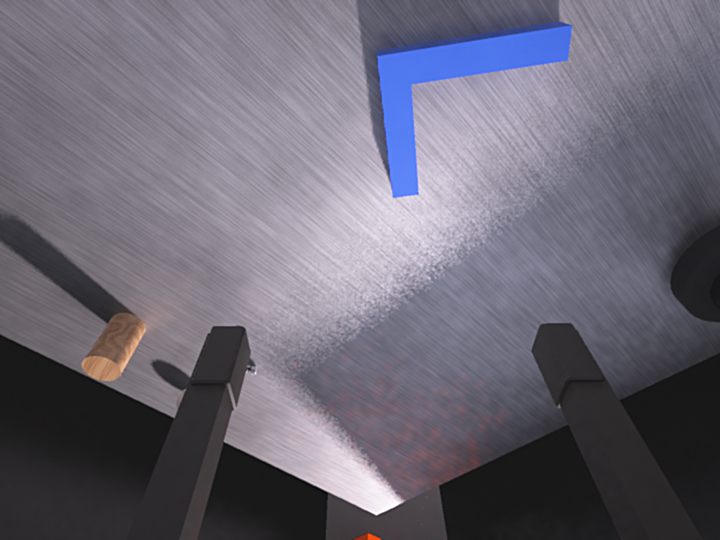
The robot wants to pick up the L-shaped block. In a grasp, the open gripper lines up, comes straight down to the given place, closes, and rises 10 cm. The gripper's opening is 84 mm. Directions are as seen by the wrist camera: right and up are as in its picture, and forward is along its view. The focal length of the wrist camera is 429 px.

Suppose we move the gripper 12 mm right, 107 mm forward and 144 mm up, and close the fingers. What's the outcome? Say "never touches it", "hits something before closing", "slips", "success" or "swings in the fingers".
hits something before closing

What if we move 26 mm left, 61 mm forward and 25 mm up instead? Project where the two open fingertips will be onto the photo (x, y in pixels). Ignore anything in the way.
(226, 259) and (418, 258)

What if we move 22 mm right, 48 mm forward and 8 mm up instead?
(334, 301) and (541, 300)
